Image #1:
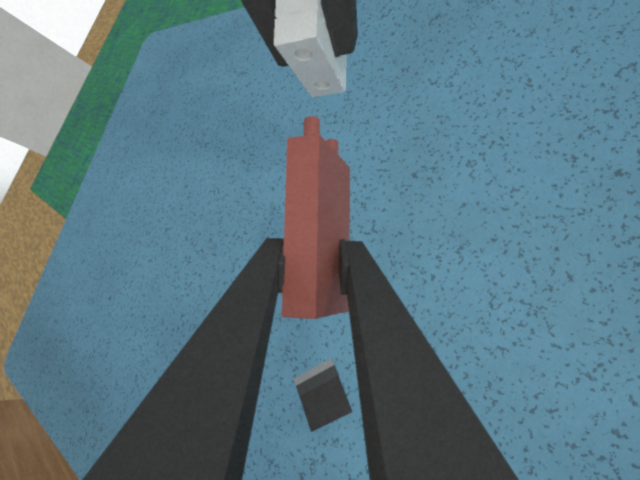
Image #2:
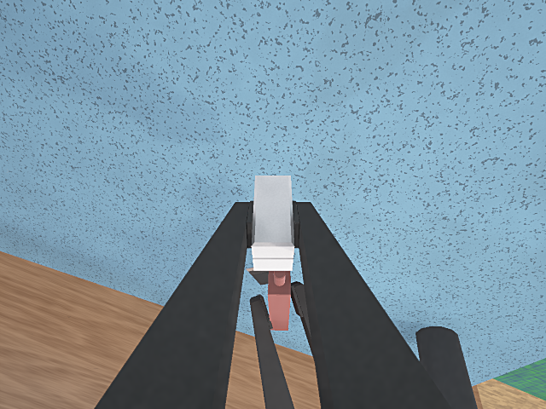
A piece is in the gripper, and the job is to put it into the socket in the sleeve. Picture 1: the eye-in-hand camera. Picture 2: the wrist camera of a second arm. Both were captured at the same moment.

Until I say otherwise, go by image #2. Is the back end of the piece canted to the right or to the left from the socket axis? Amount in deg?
1 degree right
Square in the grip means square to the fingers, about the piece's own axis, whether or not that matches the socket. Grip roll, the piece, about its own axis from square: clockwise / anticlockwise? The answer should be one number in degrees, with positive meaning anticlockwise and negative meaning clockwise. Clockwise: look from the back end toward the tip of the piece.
23
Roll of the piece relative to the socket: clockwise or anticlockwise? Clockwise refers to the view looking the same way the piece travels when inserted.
anticlockwise
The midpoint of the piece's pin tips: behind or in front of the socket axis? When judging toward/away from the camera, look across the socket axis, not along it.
behind
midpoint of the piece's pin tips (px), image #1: (322, 131)
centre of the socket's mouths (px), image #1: (313, 71)
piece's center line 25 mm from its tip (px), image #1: (321, 185)
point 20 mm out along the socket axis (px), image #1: (311, 113)
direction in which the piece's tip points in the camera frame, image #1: [0.02, -0.99, 0.13]
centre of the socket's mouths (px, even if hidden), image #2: (273, 234)
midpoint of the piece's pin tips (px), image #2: (279, 255)
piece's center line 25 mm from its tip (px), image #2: (279, 273)
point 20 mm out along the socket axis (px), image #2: (273, 253)
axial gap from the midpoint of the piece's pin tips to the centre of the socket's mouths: 28 mm
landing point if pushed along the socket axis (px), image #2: (280, 229)
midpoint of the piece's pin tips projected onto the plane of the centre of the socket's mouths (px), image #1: (324, 73)
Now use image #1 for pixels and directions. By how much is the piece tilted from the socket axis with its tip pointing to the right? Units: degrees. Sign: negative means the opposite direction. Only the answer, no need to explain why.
-1
